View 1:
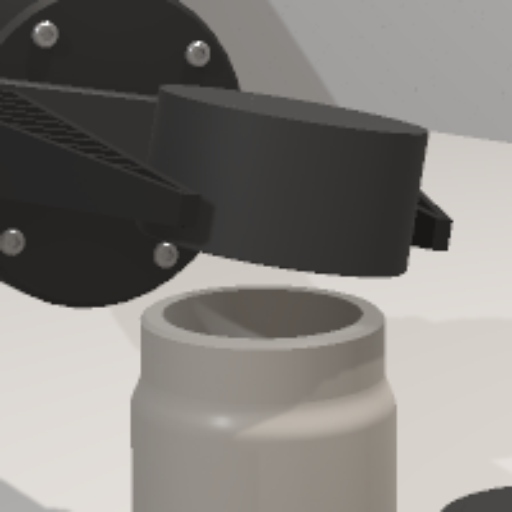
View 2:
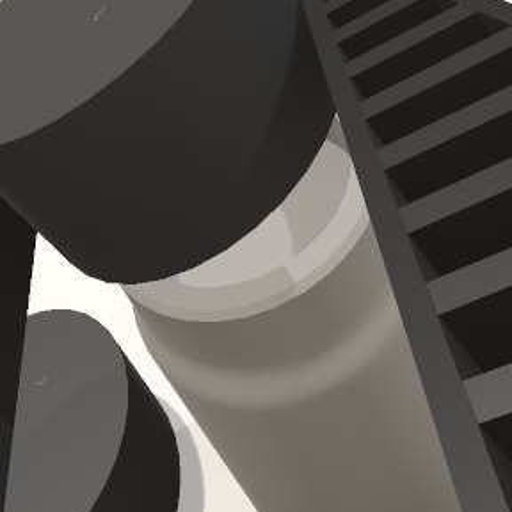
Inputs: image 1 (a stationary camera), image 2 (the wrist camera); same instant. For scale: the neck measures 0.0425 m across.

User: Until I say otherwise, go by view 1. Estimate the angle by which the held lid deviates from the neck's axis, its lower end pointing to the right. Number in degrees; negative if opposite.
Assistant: -10

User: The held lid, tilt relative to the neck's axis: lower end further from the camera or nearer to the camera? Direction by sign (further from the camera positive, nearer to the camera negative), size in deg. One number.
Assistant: -5

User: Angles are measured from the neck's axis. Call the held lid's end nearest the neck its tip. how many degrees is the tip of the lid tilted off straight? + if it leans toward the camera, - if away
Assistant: +5°
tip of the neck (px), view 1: x=262, y=313
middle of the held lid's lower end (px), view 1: x=271, y=248
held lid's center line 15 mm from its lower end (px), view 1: x=285, y=162
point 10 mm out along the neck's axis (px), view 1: x=261, y=256
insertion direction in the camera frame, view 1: [0.01, 1.00, 0.09]
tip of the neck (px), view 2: x=230, y=173
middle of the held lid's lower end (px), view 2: x=188, y=120
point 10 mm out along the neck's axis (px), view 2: x=203, y=123
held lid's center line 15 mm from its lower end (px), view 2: x=124, y=46
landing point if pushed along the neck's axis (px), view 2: x=218, y=176
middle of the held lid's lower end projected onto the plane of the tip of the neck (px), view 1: x=271, y=311

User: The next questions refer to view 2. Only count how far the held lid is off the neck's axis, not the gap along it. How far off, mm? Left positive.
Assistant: 2 mm

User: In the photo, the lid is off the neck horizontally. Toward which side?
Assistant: The left side

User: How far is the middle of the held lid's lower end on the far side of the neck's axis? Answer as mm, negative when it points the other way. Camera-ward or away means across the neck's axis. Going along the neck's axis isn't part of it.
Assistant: 1

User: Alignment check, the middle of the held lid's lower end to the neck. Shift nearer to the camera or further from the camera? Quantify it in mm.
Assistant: 1 mm nearer
